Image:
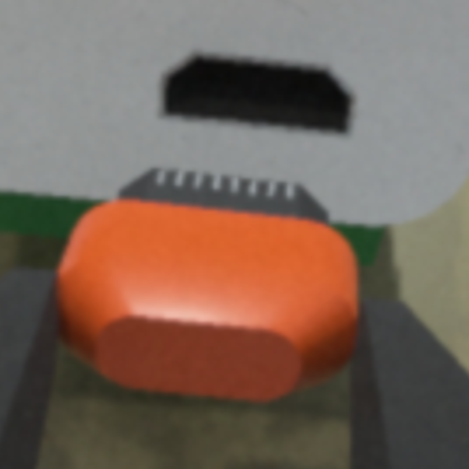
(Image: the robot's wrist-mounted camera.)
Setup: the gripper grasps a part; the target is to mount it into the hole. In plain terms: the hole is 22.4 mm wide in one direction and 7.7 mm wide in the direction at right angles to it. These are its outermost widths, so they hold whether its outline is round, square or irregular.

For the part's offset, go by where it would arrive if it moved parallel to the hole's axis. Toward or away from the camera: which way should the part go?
Toward the camera

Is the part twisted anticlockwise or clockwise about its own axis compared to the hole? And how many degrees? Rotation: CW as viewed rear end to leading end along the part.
0 degrees

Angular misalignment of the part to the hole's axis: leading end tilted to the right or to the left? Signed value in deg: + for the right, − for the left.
+2
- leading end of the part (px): (224, 206)
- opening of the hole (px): (258, 93)
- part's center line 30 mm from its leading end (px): (199, 353)
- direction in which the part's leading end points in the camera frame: [-0.01, -0.52, 0.85]
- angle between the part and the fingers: 5 degrees
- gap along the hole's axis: 26.3 mm
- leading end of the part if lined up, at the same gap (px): (256, 184)
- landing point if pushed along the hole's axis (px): (231, 113)
